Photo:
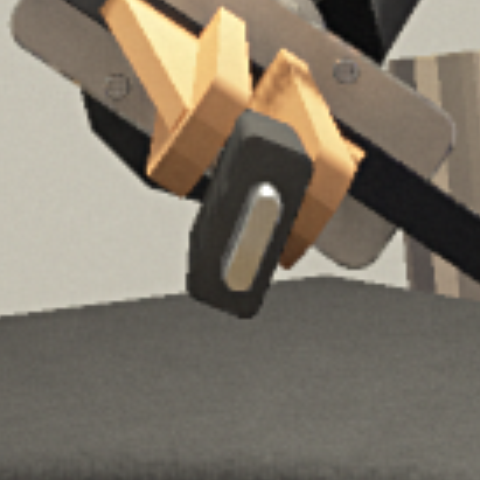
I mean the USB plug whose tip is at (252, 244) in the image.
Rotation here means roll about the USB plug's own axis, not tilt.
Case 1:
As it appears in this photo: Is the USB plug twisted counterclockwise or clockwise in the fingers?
Counterclockwise
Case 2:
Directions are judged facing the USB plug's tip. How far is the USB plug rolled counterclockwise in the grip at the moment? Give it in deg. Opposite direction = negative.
12
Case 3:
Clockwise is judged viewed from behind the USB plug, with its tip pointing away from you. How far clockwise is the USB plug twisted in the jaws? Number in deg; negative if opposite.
12
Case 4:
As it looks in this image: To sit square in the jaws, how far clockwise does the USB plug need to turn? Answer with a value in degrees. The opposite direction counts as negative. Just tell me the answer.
12
